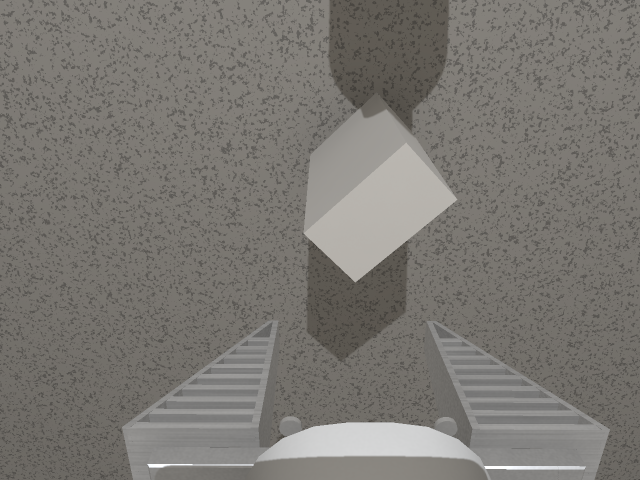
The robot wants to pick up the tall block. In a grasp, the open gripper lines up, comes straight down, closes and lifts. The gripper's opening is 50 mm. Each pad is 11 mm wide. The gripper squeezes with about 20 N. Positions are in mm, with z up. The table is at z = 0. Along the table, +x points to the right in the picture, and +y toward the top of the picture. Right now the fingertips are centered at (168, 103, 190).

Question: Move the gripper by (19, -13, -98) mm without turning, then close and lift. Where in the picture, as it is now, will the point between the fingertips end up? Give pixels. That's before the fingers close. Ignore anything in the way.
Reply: (377, 245)

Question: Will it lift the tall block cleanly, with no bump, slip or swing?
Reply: No.

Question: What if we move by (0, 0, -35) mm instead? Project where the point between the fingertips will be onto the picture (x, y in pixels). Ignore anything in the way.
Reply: (347, 284)

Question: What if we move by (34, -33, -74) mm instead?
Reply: (411, 302)

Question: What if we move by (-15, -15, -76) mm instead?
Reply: (313, 268)

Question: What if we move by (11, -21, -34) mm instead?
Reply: (373, 328)
